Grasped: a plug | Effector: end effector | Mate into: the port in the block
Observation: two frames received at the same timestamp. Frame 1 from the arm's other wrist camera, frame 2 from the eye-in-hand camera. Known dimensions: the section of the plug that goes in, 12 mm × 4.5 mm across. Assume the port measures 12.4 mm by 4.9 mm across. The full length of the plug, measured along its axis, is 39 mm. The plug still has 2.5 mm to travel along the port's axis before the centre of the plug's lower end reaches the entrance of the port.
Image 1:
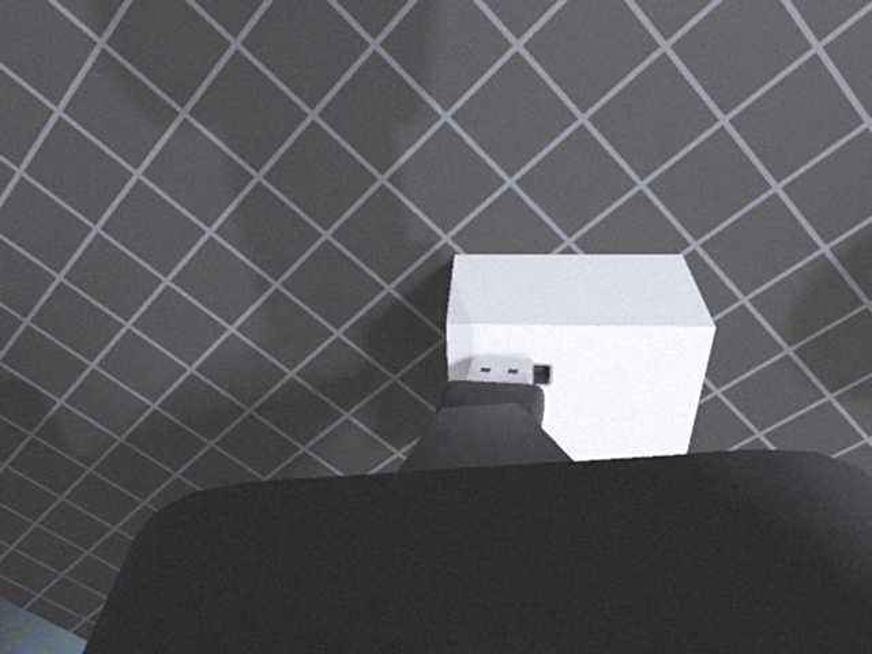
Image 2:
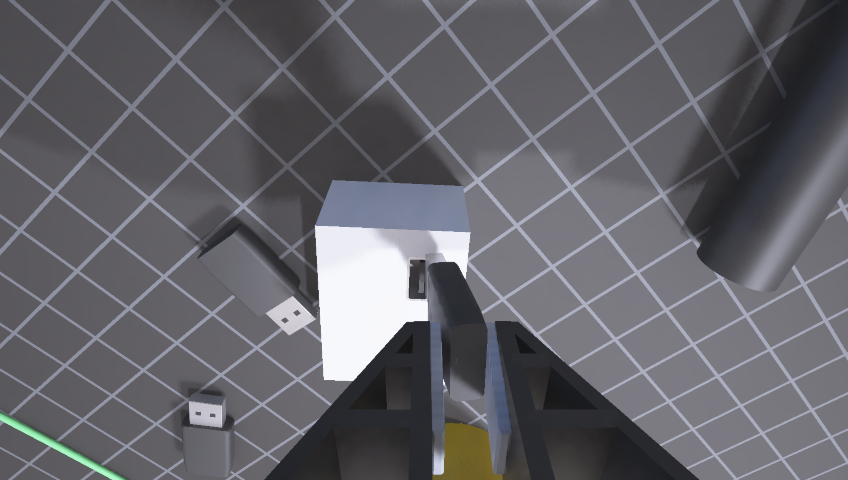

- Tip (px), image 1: (503,366)
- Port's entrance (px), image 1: (519,374)
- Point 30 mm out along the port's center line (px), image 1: (523,484)
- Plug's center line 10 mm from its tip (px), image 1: (496,392)
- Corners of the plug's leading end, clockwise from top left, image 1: (473,355), (533,357), (533,377), (474,374)
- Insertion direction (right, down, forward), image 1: [0.08, -0.56, 0.82]
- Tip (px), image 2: (434,274)
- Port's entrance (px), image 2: (418,279)
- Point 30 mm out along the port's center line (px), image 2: (417,357)
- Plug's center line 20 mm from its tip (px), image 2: (449,313)
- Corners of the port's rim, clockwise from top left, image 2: (409,259), (429,259), (426,299), (408,298)
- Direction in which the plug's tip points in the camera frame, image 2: [-0.15, -0.37, 0.92]
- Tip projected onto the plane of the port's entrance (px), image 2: (433,269)
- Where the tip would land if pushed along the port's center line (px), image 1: (503,359)
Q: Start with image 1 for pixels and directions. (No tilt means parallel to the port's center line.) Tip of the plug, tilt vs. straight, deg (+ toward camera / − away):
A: -9°
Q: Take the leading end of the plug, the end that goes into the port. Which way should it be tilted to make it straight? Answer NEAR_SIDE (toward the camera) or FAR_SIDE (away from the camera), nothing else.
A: NEAR_SIDE
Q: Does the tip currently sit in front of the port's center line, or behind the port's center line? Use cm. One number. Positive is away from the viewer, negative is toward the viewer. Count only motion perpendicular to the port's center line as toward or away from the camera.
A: -0.40
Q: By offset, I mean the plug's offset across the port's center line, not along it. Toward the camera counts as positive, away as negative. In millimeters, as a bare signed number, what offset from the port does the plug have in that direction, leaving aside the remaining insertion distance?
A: 4.0
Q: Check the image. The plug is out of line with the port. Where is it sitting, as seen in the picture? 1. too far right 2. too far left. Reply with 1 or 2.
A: 2
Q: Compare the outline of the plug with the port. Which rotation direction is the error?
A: Counterclockwise
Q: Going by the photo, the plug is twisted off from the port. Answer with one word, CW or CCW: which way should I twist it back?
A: CW
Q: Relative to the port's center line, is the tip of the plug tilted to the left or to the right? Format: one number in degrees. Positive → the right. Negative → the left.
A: +7
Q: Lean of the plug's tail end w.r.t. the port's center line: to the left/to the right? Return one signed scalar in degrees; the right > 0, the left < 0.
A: -7
